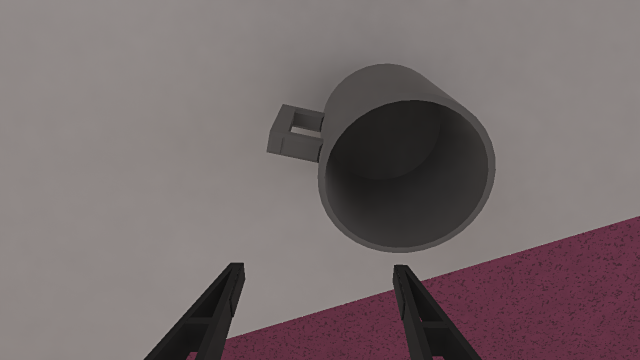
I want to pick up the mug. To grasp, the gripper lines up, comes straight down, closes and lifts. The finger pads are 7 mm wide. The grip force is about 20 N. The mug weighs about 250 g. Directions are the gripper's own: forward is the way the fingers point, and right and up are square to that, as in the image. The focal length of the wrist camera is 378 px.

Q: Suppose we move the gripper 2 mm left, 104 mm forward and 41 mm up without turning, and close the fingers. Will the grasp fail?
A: Yes

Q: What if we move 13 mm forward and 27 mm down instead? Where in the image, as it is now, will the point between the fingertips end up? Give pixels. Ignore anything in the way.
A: (319, 309)

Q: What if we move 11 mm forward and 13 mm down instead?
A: (319, 280)

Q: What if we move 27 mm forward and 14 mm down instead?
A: (320, 255)

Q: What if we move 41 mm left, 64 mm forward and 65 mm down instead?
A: (247, 291)

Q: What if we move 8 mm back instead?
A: (319, 289)

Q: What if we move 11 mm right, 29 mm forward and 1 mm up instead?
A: (350, 221)

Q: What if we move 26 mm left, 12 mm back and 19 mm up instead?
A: (219, 241)

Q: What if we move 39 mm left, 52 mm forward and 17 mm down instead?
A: (237, 227)
